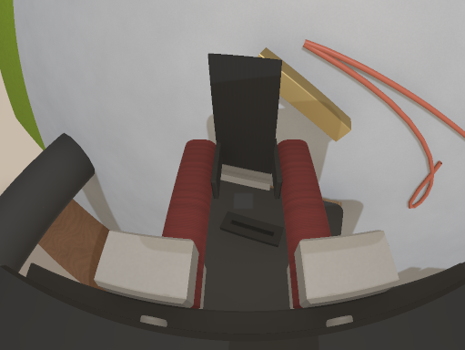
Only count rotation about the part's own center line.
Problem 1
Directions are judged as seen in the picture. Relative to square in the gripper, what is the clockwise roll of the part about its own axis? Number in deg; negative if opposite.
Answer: 16

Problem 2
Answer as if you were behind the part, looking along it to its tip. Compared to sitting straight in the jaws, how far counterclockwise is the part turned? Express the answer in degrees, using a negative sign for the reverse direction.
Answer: -16

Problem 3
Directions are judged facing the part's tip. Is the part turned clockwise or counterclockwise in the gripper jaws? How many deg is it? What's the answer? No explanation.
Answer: 16° counterclockwise

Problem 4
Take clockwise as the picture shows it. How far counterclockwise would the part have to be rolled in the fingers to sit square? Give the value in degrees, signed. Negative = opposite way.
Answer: 16
